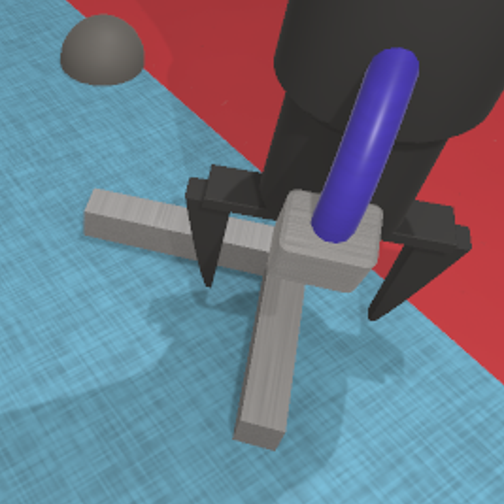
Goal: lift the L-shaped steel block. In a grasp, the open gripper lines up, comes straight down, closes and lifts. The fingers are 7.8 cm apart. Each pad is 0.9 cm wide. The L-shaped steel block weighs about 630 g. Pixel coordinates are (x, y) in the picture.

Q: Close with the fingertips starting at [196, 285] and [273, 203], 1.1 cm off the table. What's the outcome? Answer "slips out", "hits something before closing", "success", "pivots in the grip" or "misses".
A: pivots in the grip
